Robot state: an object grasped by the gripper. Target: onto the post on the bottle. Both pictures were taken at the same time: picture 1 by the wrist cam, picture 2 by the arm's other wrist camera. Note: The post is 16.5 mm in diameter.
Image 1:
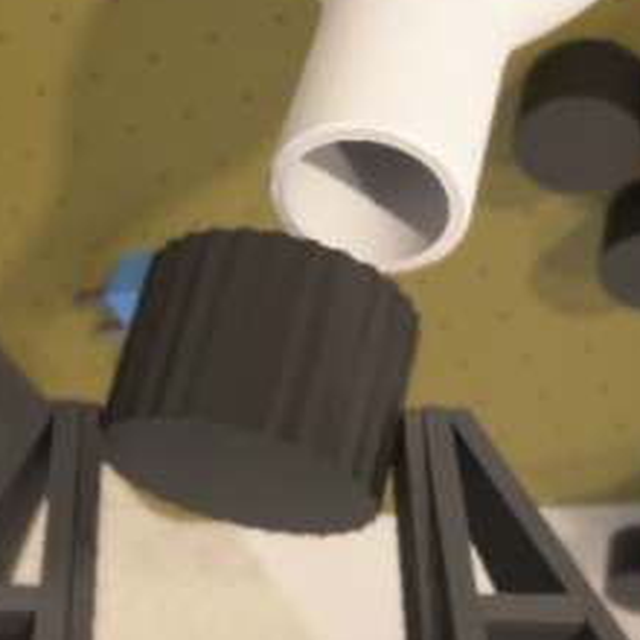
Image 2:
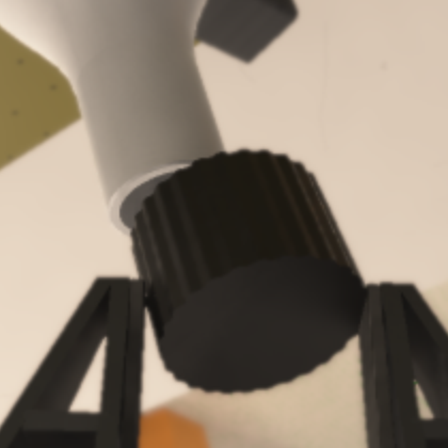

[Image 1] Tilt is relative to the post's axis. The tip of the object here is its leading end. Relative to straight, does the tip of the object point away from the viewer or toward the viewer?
toward
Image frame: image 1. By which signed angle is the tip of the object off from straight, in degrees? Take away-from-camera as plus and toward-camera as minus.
-12°
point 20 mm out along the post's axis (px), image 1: (310, 400)
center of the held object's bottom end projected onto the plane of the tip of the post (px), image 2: (210, 171)
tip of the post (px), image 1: (365, 204)
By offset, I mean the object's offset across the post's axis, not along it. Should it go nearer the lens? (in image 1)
Yes
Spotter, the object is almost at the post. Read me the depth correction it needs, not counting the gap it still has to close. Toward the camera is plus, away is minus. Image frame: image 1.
+5.6 mm
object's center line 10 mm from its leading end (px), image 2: (250, 290)
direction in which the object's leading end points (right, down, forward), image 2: [-0.23, -0.76, 0.60]
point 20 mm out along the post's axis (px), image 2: (214, 347)
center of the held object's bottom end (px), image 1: (281, 305)
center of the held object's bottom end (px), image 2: (227, 225)
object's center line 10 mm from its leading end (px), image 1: (252, 415)
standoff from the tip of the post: 7.8 mm
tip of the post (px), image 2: (173, 203)
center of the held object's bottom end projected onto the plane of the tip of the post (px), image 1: (303, 235)
